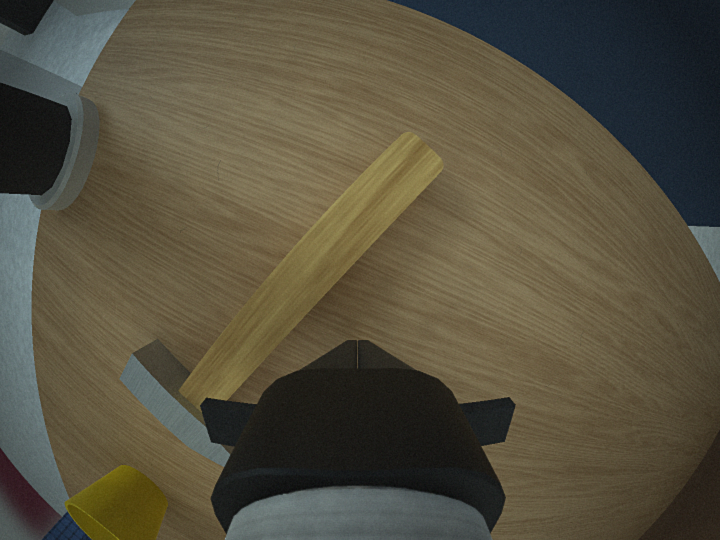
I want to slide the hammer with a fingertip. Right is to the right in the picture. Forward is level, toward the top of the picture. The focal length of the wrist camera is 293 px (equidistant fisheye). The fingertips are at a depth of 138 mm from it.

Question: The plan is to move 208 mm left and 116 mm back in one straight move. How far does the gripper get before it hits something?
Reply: About 69 mm

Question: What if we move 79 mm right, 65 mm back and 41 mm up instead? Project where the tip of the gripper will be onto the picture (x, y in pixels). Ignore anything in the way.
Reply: (515, 487)
